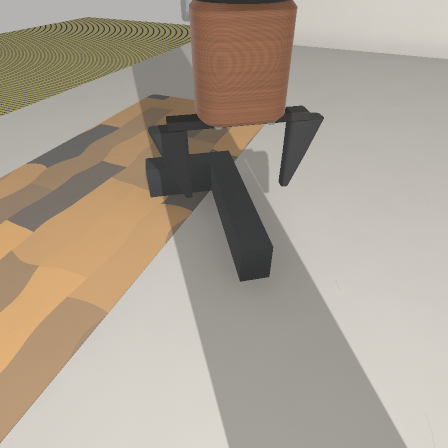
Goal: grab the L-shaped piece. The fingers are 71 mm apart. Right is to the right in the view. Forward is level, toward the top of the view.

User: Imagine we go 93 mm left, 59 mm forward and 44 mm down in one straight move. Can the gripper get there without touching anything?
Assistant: No.
